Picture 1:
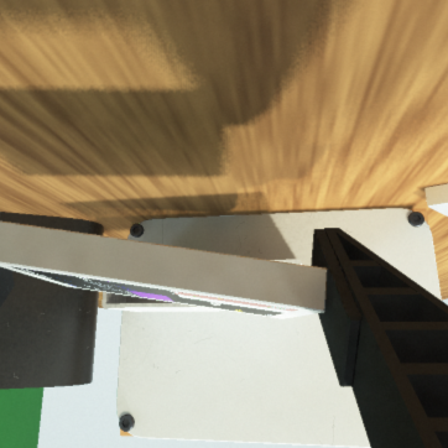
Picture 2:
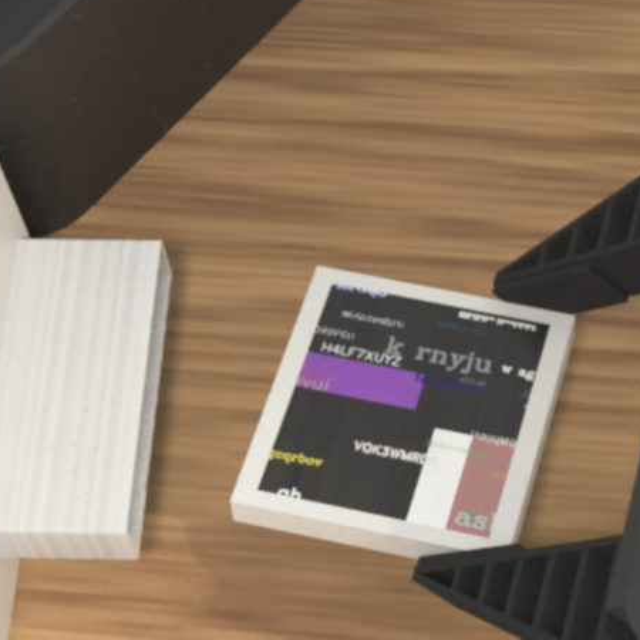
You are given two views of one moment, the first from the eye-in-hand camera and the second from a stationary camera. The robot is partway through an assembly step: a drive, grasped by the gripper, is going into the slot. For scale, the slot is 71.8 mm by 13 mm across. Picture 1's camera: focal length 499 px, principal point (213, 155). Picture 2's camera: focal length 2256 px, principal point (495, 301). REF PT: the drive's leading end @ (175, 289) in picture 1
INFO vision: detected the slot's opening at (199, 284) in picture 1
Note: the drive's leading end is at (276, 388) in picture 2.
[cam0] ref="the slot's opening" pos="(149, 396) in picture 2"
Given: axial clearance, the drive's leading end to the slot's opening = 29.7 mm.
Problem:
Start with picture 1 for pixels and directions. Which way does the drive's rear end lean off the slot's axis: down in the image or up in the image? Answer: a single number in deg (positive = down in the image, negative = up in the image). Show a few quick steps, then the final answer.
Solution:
Leading end at (175, 289)
50 mm back along its center line: (159, 271)
If it were straight, that would be at (112, 270)
The difference has a component of 1.4 px down in the image
At about 4.72 px/mm, that's 1.4 / 4.72 = 0.3 mm
Its rear end leans asin(0.3 / 50) = 0° that way
Answer: 0

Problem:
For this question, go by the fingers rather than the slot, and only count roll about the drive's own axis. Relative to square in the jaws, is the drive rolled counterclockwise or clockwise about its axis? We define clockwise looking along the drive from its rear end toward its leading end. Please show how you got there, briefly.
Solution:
Across its leading end, its midline runs from (173, 302) to (177, 275)
Square in the fingers, that would run from (175, 302) to (176, 275)
So it's rolled about 8° clockwise
Answer: clockwise

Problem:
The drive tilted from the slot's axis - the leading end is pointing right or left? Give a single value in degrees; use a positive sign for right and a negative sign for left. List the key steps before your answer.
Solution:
Leading end at (175, 289)
50 mm back along its center line: (159, 271)
If it were straight, that would be at (112, 270)
The difference has a component of 44.5 px right
At about 4.39 px/mm, that's 44.5 / 4.39 = 10.1 mm
Its rear end leans asin(10.1 / 50) = 12° that way, so its leading end points left
Answer: -12

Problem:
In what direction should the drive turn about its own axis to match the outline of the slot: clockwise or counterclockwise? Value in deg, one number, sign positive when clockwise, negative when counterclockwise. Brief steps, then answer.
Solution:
Across its leading end, its midline runs from (173, 302) to (177, 275)
Matched to the slot, that would run from (175, 302) to (176, 275)
So it's rolled about 8° clockwise
Answer: -8

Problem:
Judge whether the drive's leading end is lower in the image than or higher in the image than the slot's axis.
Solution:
lower

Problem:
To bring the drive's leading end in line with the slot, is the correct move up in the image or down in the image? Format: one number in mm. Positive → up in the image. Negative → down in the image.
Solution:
+4.1
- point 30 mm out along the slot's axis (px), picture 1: (176, 275)
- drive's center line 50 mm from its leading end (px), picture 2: (489, 431)
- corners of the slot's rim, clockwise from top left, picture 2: (161, 247), (170, 274), (137, 552), (127, 529)
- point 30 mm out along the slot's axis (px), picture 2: (279, 398)
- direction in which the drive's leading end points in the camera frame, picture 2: [-0.97, -0.19, 0.15]
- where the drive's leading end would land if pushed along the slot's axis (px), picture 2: (146, 387)
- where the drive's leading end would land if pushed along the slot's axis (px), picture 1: (198, 295)

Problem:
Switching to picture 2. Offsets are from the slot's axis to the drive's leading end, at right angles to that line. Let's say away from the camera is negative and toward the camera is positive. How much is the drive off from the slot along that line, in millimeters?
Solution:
+3.5 mm

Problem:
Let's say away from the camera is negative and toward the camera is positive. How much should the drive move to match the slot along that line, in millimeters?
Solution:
-3.5 mm

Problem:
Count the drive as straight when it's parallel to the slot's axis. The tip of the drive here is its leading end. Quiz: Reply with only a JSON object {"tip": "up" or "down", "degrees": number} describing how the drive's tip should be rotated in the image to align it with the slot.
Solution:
{"tip": "down", "degrees": 10}

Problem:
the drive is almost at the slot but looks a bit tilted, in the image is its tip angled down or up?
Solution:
its tip is angled up.
